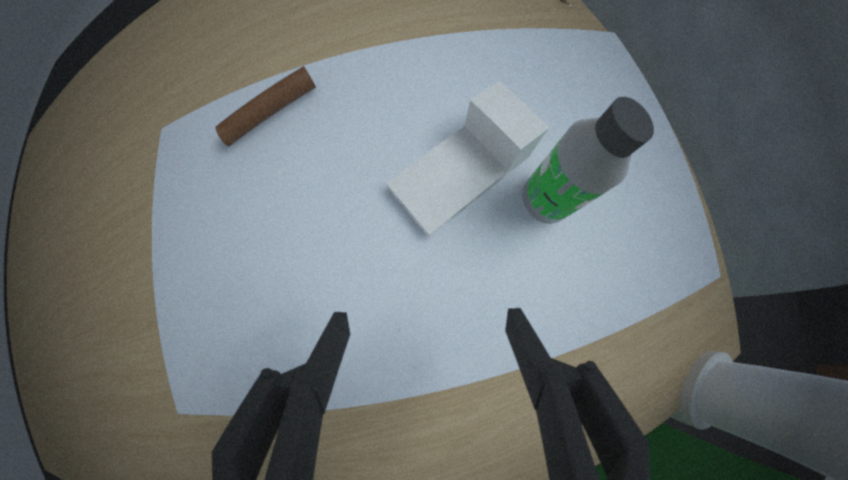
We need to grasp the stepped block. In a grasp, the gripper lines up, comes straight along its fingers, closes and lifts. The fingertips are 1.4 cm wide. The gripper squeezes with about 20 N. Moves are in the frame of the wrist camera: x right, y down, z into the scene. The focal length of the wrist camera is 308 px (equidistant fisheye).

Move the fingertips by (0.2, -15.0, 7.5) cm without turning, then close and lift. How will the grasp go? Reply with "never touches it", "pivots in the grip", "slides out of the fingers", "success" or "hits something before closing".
hits something before closing
